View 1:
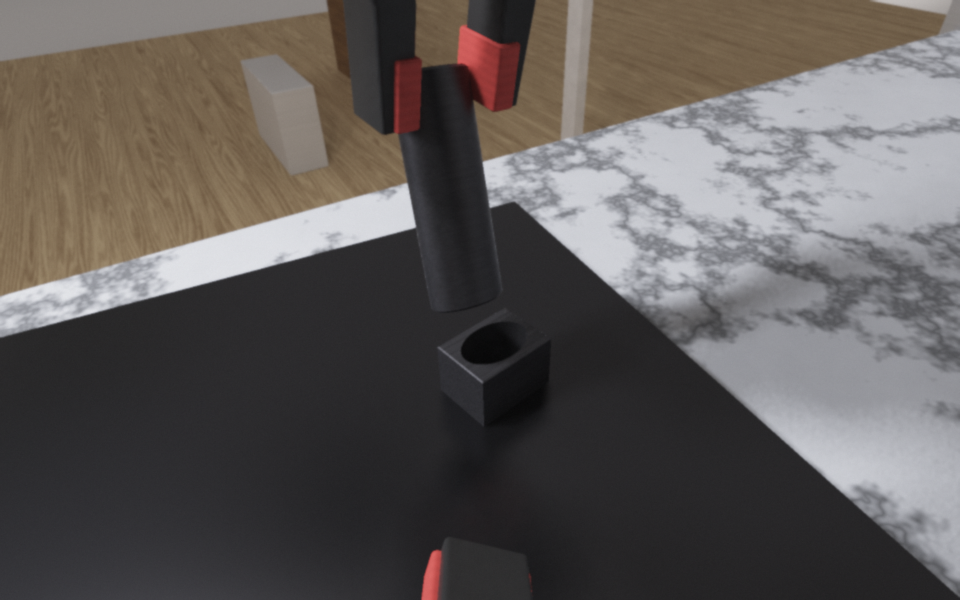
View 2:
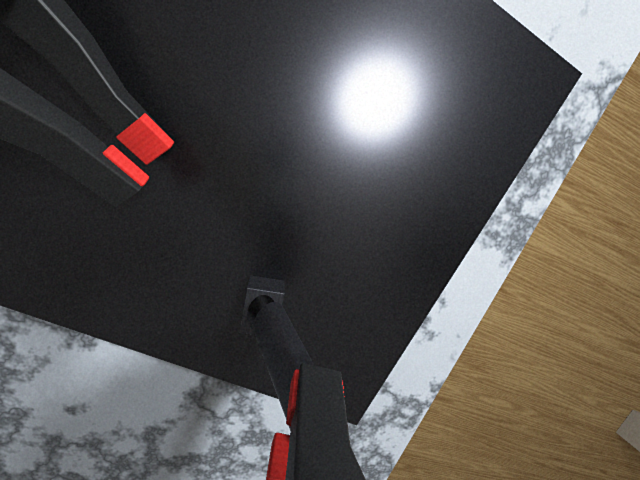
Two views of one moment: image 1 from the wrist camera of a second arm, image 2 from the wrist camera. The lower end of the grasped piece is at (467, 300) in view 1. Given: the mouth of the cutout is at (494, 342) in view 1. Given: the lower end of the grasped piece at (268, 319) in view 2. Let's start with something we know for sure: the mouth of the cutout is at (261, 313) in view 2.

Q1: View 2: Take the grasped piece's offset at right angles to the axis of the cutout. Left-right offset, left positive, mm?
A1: -4.2 mm
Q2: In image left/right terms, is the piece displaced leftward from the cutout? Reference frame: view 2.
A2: No
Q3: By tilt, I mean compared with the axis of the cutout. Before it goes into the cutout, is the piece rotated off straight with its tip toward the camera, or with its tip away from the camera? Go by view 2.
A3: It's rotated with its tip toward the camera.
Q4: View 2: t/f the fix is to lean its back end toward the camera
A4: true
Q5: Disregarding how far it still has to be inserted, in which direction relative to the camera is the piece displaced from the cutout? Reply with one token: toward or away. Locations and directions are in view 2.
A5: toward
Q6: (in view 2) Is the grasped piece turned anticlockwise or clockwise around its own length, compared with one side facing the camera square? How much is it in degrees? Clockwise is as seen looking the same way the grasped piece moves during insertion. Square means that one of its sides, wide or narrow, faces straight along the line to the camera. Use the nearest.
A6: 33 degrees clockwise
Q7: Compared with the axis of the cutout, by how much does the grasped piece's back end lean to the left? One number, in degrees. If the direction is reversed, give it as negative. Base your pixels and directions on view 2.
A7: -19
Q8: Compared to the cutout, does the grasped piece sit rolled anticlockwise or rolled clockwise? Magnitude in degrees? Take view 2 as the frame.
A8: 3 degrees clockwise
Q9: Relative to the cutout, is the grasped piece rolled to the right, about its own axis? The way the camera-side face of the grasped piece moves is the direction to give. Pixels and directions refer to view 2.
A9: Yes
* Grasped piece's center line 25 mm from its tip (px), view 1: (453, 219)
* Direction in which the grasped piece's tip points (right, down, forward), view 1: [0.16, 0.94, 0.30]
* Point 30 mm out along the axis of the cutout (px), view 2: (258, 343)
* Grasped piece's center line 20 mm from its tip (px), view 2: (280, 346)
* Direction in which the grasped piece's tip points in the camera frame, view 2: [-0.42, -0.42, 0.80]
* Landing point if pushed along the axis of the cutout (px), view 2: (269, 303)
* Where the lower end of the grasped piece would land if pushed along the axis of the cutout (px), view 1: (470, 347)
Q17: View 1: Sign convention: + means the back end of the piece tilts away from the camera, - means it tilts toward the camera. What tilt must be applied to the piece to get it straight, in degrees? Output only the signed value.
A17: -20
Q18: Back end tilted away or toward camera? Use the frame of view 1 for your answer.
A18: away
